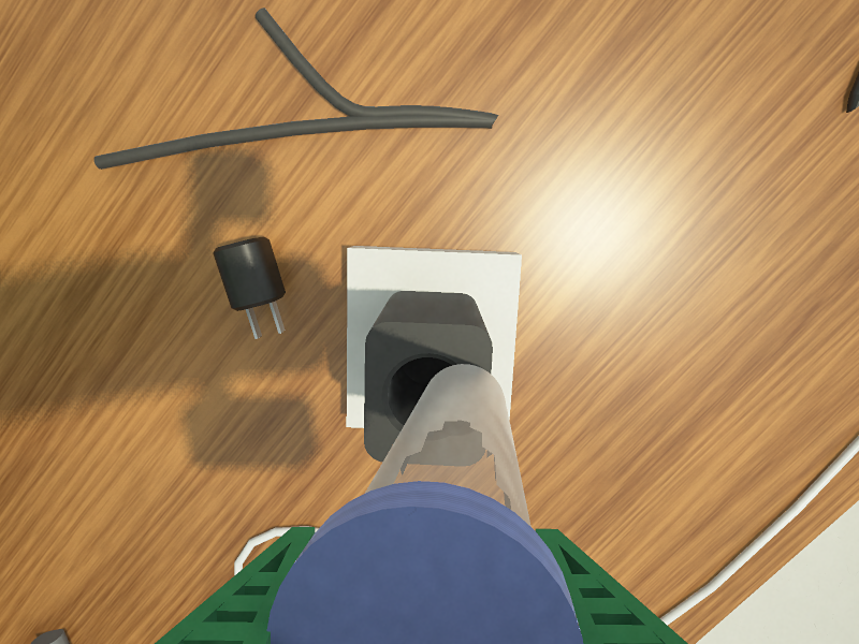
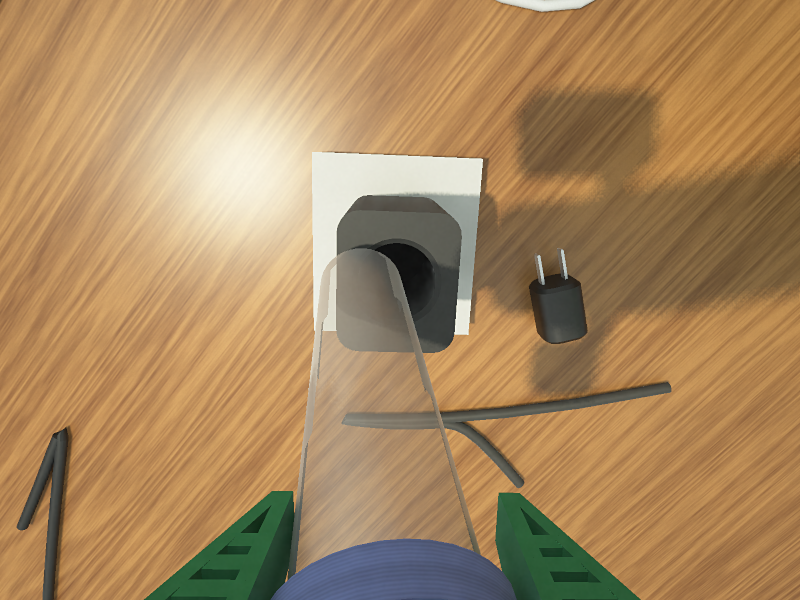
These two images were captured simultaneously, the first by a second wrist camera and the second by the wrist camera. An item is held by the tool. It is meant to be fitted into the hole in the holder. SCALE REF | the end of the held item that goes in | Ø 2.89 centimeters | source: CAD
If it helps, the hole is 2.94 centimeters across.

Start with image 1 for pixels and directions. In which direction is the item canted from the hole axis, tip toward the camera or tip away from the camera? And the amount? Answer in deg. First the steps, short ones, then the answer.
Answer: If it were straight, the item would be seen about 21° from end-on
It's seen about 13° from end-on
Its back end leans 21 - 13 = 8° toward the camera, so its tip points away from the camera
Answer: Away, 8°
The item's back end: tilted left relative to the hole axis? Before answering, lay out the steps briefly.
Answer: Tip at (464, 404)
50 mm back along its center line: (456, 447)
If it were straight, that would be at (472, 474)
The difference has a component of 15.2 px left
At about 3.9 px/mm, that's 15.2 / 3.9 = 3.9 mm
Its back end leans asin(3.9 / 50) = 4° that way, so its tip points right
Answer: Yes
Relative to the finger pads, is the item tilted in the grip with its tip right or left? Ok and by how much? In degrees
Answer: Right, 6°
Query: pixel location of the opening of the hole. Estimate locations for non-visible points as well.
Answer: (427, 397)
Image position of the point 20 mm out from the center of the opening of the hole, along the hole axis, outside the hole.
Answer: (426, 419)
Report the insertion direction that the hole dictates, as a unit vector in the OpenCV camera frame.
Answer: [0.02, -0.20, 0.98]
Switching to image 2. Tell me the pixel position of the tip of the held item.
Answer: (361, 285)
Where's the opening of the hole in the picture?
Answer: (396, 283)
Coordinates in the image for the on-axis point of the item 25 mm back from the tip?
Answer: (363, 316)
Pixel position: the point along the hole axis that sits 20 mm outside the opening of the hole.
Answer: (397, 298)
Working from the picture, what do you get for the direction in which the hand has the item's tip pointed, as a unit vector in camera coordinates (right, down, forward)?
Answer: [-0.11, -0.41, 0.90]
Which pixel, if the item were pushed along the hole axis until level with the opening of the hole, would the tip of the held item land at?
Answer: (361, 282)
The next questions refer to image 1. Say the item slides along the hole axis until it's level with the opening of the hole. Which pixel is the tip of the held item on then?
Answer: (463, 399)
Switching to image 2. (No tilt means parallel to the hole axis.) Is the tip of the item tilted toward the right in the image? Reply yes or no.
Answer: no
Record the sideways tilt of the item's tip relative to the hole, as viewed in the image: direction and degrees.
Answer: Left, 5°
